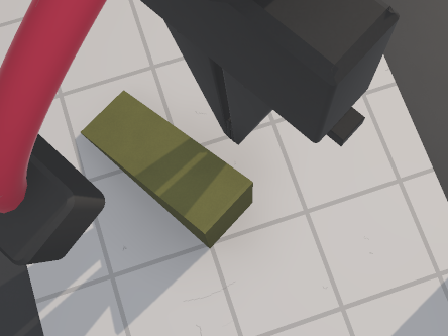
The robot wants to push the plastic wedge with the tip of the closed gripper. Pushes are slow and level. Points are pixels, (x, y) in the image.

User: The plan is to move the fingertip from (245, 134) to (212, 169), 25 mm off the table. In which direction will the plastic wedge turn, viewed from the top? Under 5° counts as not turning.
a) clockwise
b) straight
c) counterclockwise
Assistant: a
